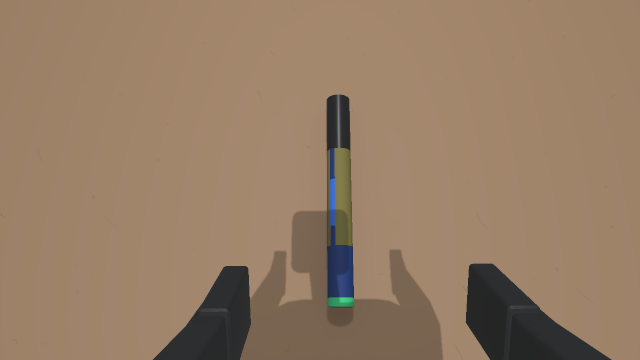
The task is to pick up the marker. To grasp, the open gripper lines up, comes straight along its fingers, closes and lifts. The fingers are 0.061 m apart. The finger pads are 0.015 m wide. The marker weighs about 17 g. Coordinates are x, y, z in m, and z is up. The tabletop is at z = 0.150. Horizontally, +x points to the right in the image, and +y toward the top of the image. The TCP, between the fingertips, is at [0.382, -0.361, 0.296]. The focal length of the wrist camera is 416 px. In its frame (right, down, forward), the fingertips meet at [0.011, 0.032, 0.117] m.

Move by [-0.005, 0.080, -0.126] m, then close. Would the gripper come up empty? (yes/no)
yes
